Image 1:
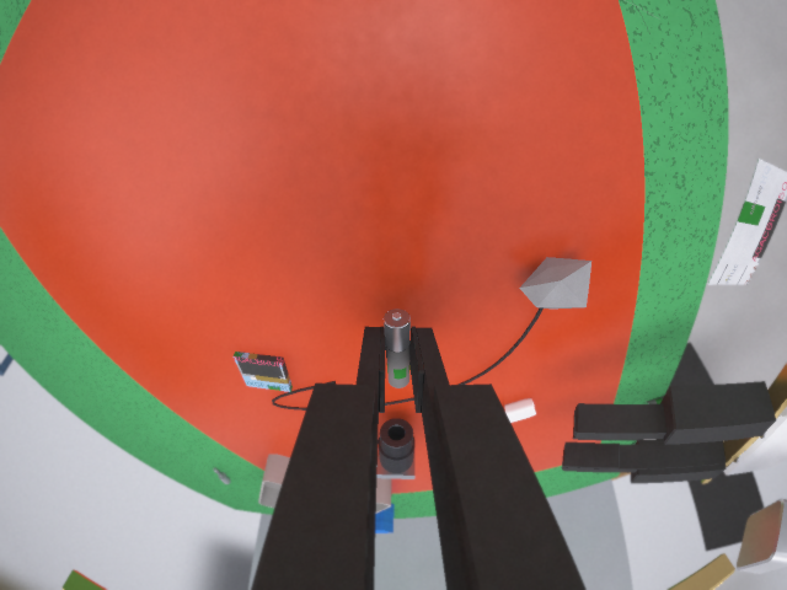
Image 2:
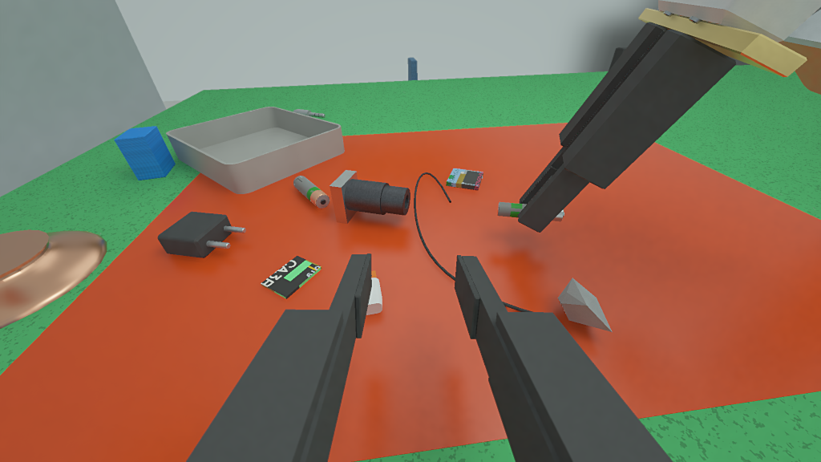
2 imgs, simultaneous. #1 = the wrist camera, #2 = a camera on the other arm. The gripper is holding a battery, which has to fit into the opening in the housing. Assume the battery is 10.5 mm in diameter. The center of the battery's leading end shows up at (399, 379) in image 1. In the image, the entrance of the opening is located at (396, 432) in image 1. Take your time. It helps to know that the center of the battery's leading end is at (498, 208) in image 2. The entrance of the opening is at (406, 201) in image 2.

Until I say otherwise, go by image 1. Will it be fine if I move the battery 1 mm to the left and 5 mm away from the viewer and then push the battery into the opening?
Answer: Yes. It's already straight, so go ahead.
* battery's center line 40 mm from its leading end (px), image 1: (397, 324)
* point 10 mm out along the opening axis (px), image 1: (396, 426)
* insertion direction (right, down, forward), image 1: [0.01, 0.76, 0.65]
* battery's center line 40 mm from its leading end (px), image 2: (555, 213)
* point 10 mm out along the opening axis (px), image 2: (418, 203)
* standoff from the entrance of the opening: 71 mm
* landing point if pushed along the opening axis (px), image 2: (406, 197)
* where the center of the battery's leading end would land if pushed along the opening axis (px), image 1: (398, 439)
